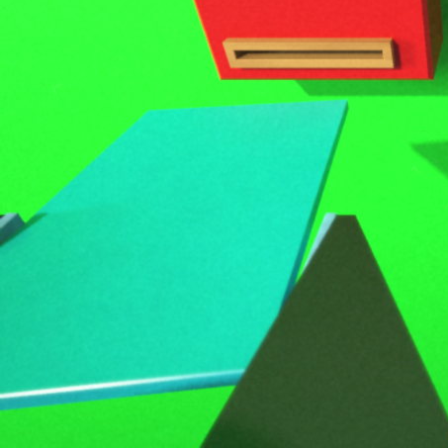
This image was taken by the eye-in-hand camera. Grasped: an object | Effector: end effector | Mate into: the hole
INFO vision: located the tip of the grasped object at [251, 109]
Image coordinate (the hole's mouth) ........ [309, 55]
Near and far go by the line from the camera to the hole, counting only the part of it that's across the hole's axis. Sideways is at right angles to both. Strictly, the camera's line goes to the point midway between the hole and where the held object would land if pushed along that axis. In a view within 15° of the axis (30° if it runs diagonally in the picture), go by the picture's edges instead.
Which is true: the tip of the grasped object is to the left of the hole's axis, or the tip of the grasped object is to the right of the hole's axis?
Left
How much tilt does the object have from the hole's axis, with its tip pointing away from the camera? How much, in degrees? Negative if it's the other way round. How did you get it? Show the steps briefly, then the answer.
Tip at [251, 109]
50 mm back along its center line: [150, 255]
If it were straight, that would be at [117, 286]
The difference has a component of 37.9 px nearer to the camera
At about 4.58 px/mm, that's 37.9 / 4.58 = 8.3 mm
Its rear end leans asin(8.3 / 50) = 10° that way, so its tip points further from the camera
So: 10
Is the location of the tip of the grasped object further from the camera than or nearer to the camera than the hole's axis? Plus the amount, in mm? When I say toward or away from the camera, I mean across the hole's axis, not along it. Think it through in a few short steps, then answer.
Tip at [251, 109], hole at [309, 55]
Gap along the axis ≈ 39.5 mm
Pushed straight in, it lands at [305, 37]
Its miss has a component of 12.7 px nearer to the camera
Scale that way ≈ 3.11 px/mm
Offset = 12.7 / 3.11 = 4.1 mm
So: 4.1 mm nearer
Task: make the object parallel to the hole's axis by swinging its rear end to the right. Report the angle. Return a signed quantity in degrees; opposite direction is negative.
-1
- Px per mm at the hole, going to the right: 3.8
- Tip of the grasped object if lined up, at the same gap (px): [256, 130]
